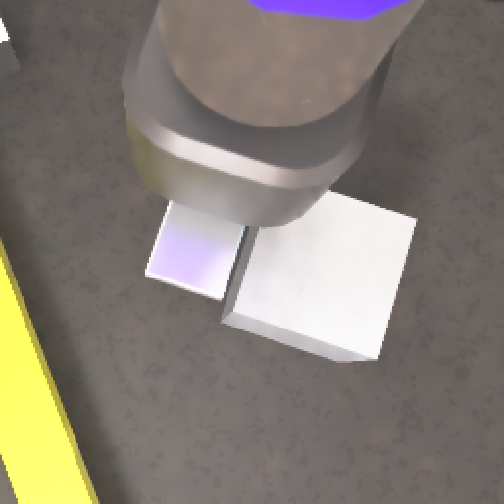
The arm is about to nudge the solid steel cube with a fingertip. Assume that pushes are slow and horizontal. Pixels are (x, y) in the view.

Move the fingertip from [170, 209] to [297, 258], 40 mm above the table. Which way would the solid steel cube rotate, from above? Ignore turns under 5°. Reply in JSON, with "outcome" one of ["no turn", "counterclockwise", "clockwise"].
{"outcome": "no turn"}

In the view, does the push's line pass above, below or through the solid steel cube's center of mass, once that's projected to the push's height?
Through it

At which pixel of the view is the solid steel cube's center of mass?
[310, 274]

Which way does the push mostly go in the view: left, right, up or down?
right
